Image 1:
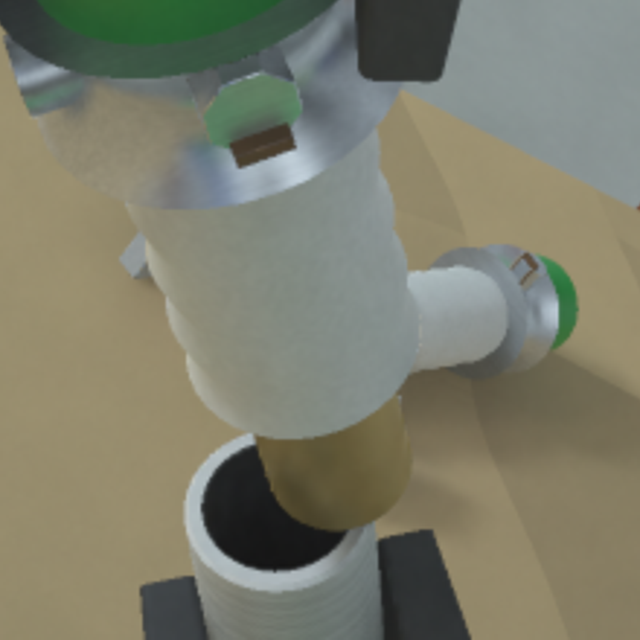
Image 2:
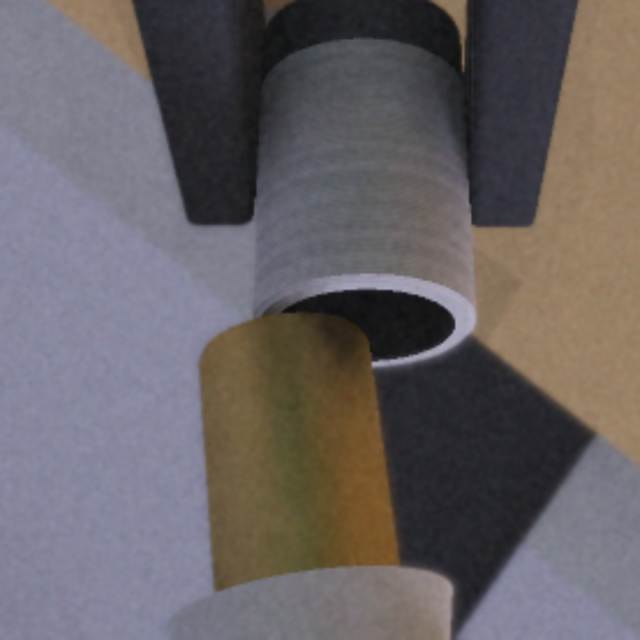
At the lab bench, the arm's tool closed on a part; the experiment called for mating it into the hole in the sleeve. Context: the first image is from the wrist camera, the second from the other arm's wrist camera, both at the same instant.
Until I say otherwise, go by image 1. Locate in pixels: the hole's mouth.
(278, 503)
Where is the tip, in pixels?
(341, 468)
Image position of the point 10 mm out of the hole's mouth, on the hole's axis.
(268, 428)
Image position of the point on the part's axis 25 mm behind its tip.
(285, 282)
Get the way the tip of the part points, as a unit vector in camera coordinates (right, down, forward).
[0.23, 0.74, 0.63]
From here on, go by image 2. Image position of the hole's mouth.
(364, 327)
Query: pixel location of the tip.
(283, 348)
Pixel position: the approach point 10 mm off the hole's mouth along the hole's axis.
(365, 466)
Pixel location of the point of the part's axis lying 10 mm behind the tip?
(297, 485)
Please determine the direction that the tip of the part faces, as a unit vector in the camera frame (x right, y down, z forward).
[-0.15, -0.82, 0.55]
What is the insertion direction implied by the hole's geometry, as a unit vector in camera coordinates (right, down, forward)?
[-0.03, -0.85, 0.53]
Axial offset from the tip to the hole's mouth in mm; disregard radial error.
1 mm
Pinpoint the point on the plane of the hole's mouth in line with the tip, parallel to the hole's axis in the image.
(283, 337)
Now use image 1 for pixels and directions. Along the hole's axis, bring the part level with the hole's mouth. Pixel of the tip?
(341, 475)
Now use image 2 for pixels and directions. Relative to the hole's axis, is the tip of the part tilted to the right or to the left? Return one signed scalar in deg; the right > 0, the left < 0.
-7
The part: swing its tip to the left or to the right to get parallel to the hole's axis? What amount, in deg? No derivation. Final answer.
Right, 7°
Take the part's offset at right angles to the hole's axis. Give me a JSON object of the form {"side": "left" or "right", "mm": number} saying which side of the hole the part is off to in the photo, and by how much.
{"side": "left", "mm": 6}
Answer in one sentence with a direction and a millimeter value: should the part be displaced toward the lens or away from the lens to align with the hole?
It should be displaced 2 mm toward the lens.
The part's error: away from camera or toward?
Away from the camera.
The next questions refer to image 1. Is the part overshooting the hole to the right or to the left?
right
